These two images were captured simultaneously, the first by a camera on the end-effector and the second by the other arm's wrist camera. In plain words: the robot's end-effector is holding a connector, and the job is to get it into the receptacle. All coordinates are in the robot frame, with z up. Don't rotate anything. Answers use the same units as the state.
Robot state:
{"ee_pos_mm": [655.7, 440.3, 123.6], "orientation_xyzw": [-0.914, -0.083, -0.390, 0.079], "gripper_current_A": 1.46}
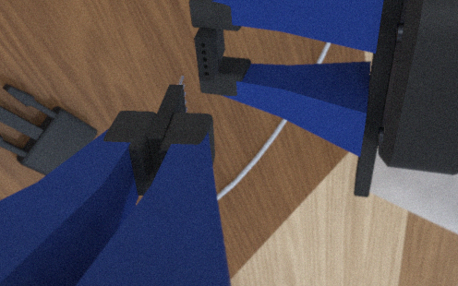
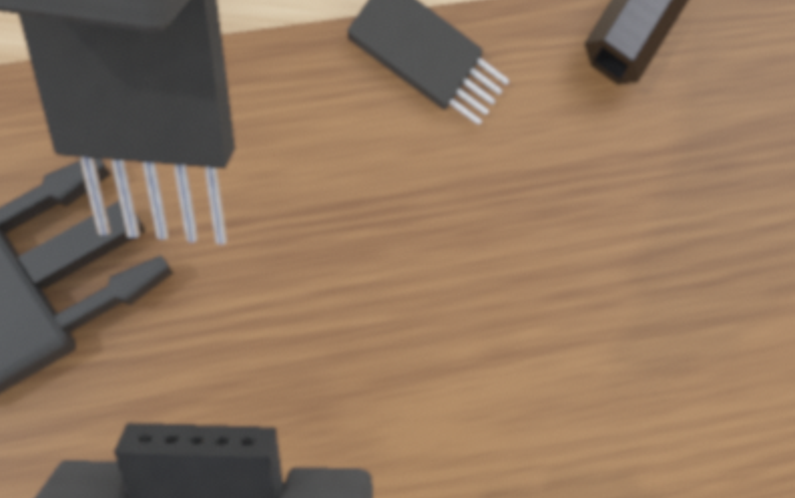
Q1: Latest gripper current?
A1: 1.46 A

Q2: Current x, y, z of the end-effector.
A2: [655.7, 440.3, 123.6]
